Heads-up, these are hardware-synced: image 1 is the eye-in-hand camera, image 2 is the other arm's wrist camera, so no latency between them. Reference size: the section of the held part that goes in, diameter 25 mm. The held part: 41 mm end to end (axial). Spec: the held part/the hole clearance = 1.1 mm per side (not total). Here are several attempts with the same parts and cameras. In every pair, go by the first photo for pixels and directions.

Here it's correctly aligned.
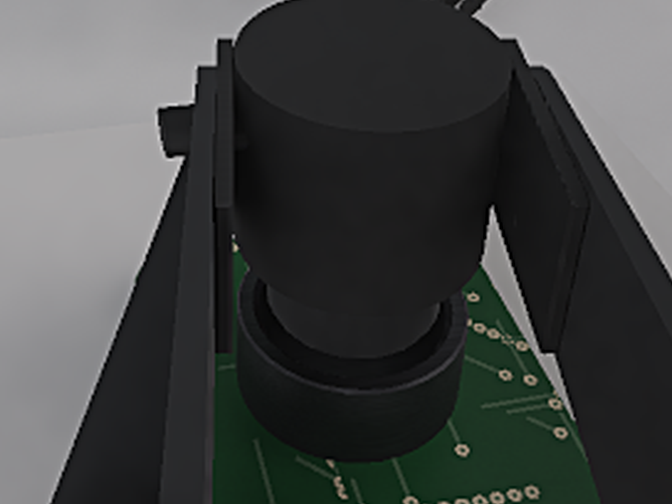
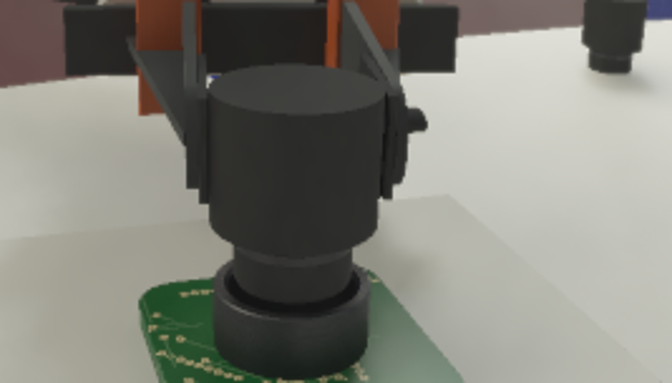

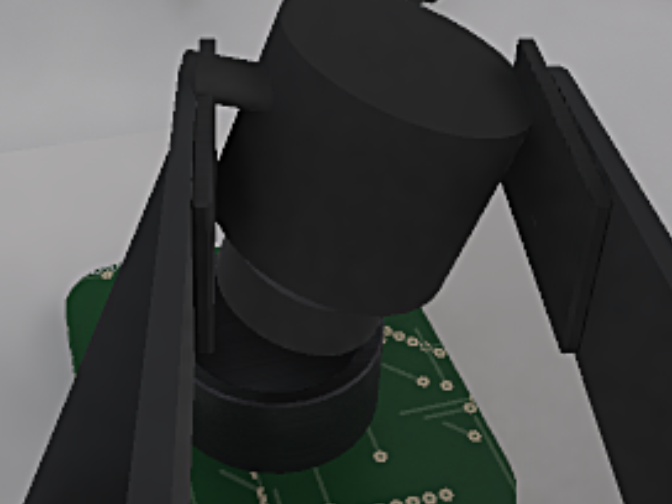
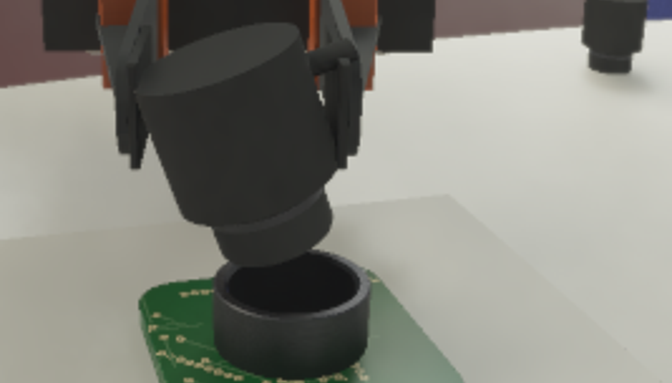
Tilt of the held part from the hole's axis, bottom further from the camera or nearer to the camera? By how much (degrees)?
Nearer, 3 degrees
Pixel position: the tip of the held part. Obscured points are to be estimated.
(295, 292)
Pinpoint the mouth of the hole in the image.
(272, 317)
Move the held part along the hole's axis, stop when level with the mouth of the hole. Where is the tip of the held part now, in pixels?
(293, 335)

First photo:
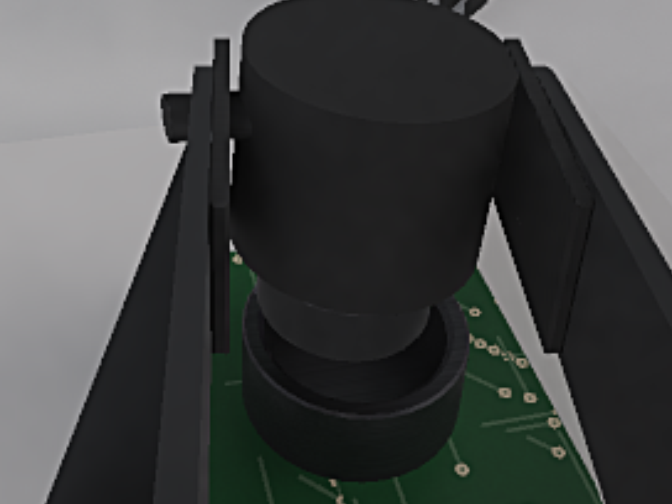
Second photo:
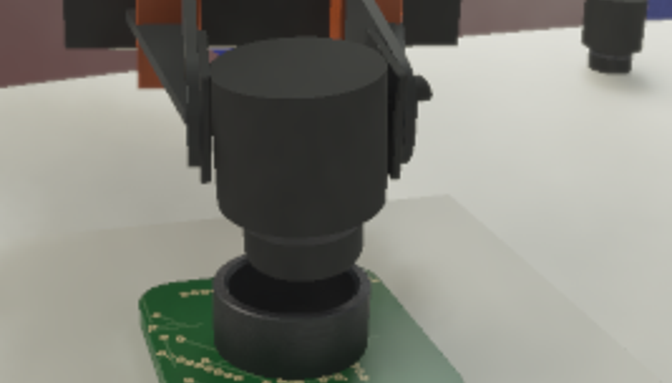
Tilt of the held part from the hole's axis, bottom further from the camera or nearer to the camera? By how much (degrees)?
Nearer, 5 degrees
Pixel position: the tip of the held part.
(341, 301)
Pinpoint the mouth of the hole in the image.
(355, 323)
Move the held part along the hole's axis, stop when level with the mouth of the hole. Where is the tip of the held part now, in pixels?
(339, 330)

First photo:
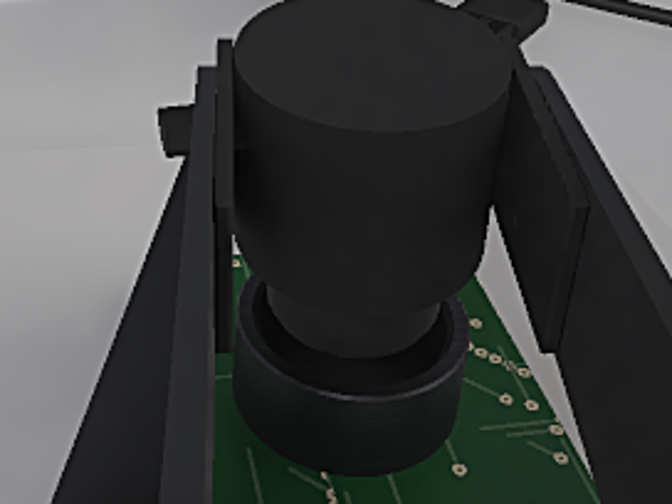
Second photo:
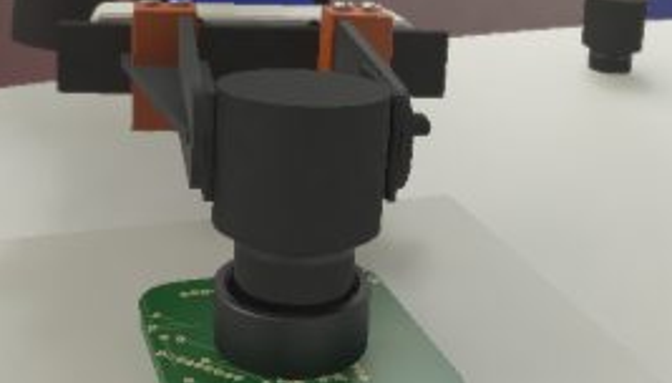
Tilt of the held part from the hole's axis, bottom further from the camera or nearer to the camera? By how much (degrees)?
Further, 4 degrees
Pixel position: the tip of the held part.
(352, 296)
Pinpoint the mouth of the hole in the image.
(352, 312)
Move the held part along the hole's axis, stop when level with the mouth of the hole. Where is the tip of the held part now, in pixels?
(351, 302)

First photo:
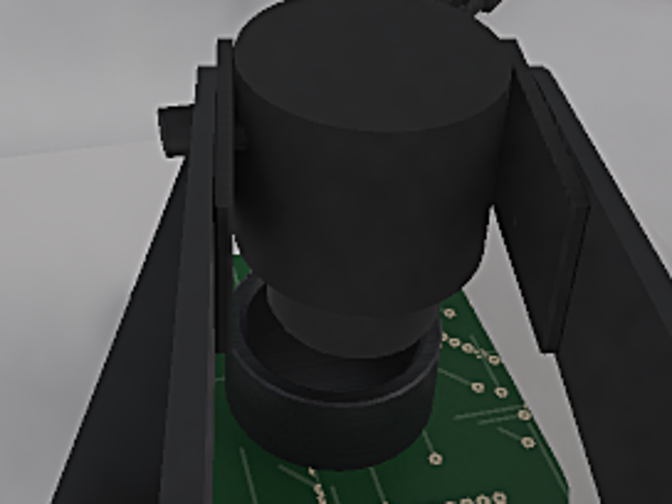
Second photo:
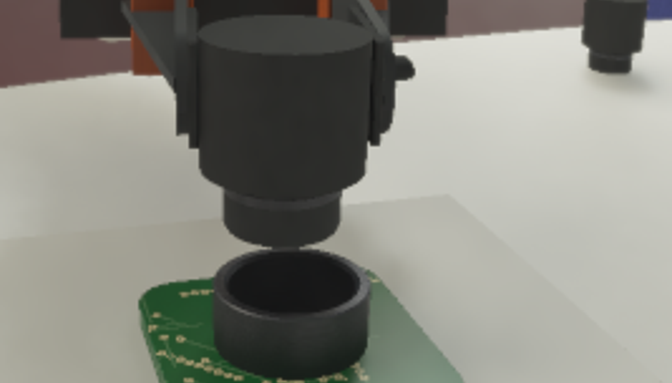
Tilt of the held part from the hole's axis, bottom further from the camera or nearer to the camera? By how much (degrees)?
0 degrees
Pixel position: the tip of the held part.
(352, 296)
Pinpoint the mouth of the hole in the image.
(332, 319)
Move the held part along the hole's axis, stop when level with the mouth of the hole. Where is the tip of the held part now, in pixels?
(348, 348)
